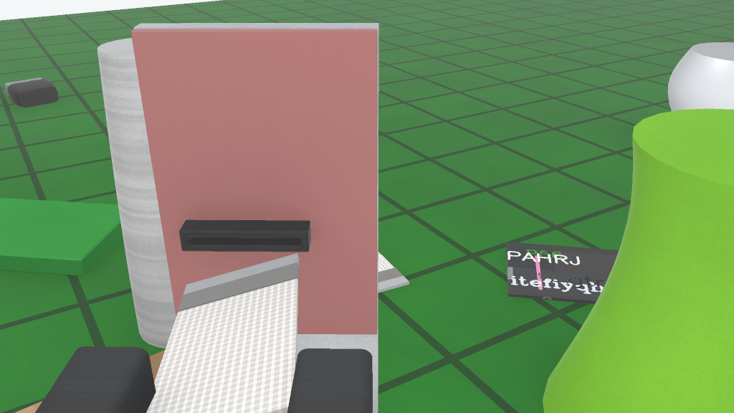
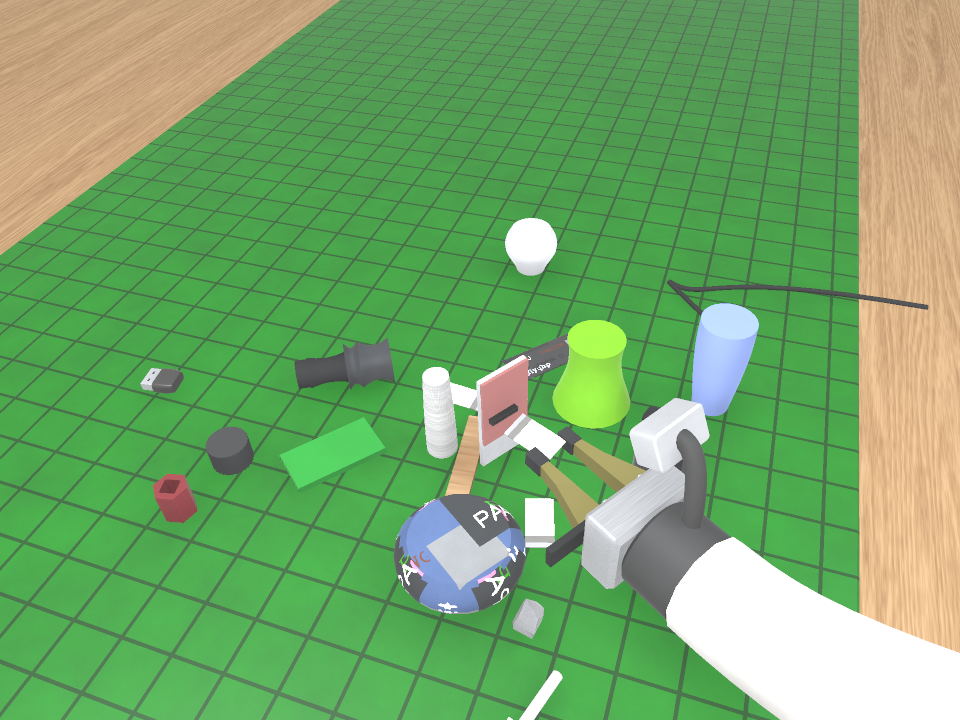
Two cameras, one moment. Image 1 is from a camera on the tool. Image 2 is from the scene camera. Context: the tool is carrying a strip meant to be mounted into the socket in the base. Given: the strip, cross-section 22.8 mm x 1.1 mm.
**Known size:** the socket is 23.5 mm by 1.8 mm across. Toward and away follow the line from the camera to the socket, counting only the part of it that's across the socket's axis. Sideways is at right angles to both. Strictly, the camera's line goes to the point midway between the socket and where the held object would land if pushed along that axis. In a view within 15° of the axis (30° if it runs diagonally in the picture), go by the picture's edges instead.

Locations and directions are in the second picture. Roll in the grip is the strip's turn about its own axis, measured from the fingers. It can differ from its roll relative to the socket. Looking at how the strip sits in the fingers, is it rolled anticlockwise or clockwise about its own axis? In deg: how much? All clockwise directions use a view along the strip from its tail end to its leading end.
Anticlockwise, 15 degrees
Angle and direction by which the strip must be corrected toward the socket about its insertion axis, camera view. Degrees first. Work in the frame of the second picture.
15° clockwise
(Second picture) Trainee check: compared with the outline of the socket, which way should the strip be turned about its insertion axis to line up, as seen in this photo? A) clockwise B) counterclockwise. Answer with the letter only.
A
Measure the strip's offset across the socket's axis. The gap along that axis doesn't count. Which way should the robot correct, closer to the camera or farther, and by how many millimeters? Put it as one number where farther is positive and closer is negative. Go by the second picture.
-2.4 mm
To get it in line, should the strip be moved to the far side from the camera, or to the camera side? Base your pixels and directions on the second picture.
To the camera side, 2.4 mm.
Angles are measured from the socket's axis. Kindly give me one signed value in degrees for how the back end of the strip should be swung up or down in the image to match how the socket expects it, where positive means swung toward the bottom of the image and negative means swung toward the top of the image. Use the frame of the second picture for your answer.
+7°
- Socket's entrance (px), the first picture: (243, 242)
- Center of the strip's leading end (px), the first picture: (242, 271)
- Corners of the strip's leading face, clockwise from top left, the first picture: (186, 284), (297, 253), (299, 258), (188, 289)
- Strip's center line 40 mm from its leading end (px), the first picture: (218, 402)
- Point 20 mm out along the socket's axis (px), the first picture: (223, 296)
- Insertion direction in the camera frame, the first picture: [0.02, -0.44, 0.90]
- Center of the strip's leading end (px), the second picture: (513, 423)
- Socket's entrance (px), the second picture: (505, 416)
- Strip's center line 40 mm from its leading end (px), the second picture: (551, 448)
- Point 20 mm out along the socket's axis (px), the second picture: (522, 431)
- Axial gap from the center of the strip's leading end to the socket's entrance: 8.1 mm
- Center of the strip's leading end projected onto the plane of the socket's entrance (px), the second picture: (506, 417)
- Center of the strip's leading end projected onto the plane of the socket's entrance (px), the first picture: (250, 250)
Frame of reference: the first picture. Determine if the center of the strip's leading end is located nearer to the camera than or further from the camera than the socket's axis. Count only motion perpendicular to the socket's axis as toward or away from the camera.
Further
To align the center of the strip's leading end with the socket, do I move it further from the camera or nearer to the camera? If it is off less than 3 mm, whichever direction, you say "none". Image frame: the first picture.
none
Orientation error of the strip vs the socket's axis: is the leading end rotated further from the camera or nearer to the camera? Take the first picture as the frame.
Further
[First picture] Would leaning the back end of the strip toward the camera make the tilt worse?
Yes
